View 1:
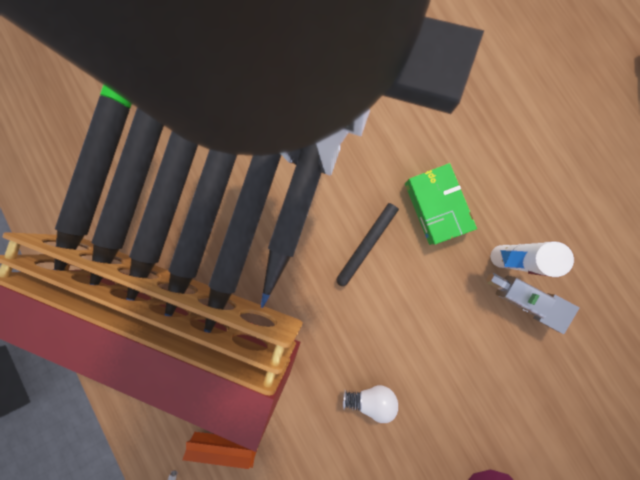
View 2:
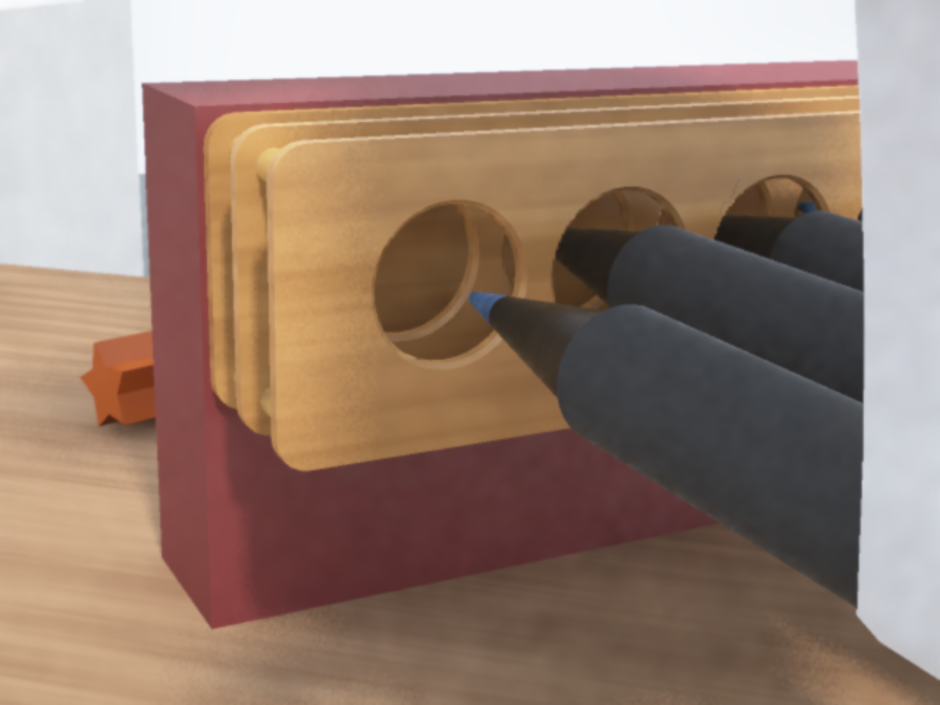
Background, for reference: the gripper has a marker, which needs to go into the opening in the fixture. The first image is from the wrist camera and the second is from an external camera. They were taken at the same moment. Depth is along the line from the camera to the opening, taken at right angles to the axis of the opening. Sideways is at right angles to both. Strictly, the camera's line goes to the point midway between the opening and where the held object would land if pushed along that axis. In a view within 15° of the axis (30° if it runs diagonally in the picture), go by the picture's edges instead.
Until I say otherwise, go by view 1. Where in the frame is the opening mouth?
(258, 317)
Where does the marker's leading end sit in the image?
(261, 307)
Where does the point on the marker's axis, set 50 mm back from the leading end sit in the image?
(287, 232)
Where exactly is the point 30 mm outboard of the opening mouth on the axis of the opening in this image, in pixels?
(273, 272)
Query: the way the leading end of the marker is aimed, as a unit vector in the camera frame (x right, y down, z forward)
[-0.32, 0.95, 0.00]
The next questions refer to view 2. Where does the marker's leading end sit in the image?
(473, 297)
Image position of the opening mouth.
(451, 285)
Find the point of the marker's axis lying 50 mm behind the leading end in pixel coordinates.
(688, 411)
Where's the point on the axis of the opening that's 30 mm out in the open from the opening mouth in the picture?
(560, 343)
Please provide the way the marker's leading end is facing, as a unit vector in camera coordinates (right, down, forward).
[-0.46, -0.28, 0.84]
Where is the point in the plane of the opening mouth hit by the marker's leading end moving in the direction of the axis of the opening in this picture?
(451, 285)
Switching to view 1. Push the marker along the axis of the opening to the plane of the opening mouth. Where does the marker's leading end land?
(258, 317)
